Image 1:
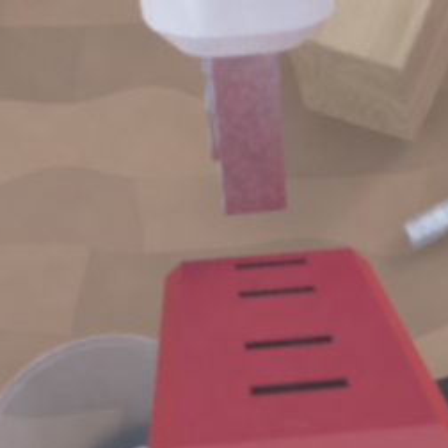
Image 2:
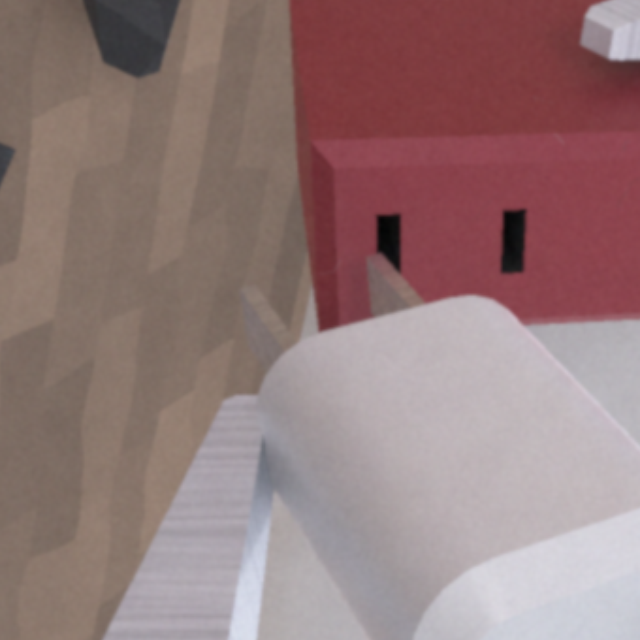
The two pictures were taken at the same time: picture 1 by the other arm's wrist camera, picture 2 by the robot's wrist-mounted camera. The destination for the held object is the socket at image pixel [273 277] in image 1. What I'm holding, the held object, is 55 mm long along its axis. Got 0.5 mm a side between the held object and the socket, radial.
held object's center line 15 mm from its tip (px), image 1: [236, 42]
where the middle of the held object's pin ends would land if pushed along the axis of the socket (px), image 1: [253, 249]

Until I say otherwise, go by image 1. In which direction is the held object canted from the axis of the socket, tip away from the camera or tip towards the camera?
away
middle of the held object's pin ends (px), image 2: [313, 297]

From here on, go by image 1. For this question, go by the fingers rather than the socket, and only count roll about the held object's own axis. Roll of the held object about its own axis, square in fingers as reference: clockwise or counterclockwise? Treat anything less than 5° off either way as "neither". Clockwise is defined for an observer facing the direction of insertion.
neither
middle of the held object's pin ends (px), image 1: [247, 184]
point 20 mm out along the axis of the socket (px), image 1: [255, 62]
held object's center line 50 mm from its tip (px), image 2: [555, 608]

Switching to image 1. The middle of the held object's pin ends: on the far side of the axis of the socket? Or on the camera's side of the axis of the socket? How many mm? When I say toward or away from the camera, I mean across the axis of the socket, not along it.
far side, 14.3 mm
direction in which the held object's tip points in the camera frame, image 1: [0.02, 0.77, 0.63]
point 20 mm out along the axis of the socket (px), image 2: [481, 347]
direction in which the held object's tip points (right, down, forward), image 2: [-0.46, -0.54, 0.70]
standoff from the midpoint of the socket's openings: 6.9 mm
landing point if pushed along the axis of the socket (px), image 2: [308, 263]

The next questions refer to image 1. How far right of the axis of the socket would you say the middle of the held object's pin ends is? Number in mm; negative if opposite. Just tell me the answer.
-1.8
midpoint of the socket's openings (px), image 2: [451, 244]

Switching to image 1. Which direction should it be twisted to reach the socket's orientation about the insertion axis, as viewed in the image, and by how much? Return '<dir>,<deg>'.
clockwise,3.5

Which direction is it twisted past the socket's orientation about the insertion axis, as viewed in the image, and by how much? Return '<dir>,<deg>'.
counterclockwise,3.5

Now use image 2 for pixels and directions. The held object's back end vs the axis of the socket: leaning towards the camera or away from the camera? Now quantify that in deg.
away, 2.6°

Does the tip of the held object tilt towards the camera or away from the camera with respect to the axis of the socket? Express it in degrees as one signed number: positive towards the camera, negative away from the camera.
2.6
